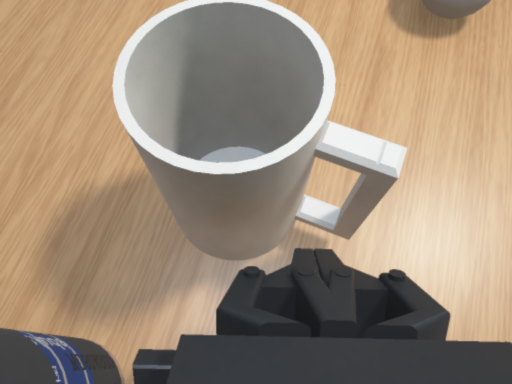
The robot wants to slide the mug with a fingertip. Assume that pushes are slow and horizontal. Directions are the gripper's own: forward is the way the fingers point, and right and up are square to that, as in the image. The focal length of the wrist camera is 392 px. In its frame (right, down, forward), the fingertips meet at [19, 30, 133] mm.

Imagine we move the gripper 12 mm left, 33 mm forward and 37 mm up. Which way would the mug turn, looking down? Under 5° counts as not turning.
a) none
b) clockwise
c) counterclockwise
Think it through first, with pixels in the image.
The push goes from [311, 280] to [276, 151].
In the image, it goes mostly up.
The center of mass is at [246, 165]. Projected to the push's height, it's at [245, 139].
The push's line passes right of the center of mass.
Pushing up, right of the center of mass, turns it counterclockwise.
Answer: c

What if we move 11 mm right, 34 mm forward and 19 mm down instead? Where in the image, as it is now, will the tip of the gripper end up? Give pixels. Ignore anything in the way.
[324, 277]

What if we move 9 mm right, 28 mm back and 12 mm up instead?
[364, 295]

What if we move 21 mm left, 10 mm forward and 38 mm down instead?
[248, 351]

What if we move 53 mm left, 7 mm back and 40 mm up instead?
[140, 166]

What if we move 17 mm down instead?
[308, 322]

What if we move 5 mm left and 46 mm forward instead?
[287, 227]

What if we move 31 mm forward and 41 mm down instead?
[296, 325]
